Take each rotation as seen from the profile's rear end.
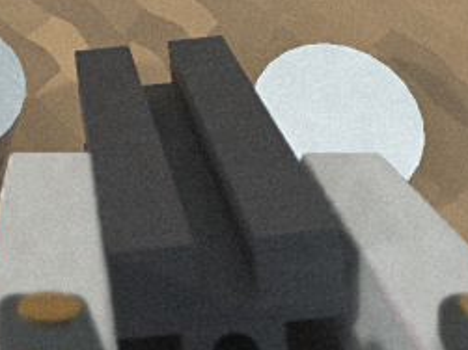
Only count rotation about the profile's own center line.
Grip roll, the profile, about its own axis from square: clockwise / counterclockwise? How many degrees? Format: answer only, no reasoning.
counterclockwise, 6°
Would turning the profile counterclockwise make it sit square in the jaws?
no
